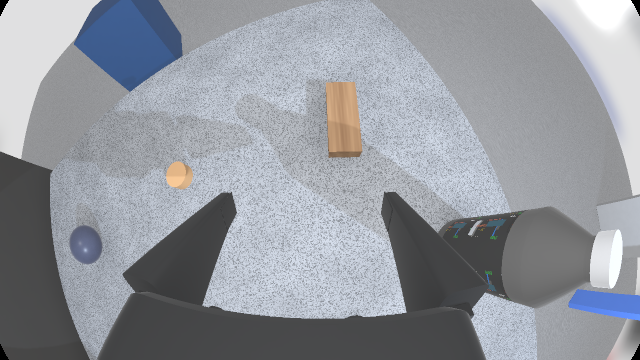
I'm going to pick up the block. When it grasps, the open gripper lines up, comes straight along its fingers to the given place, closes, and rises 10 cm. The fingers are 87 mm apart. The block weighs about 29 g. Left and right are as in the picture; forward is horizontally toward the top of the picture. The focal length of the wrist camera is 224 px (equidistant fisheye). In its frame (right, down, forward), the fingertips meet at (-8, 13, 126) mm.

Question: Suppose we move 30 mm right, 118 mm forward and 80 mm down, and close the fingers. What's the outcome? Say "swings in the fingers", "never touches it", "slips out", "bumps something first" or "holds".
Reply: holds
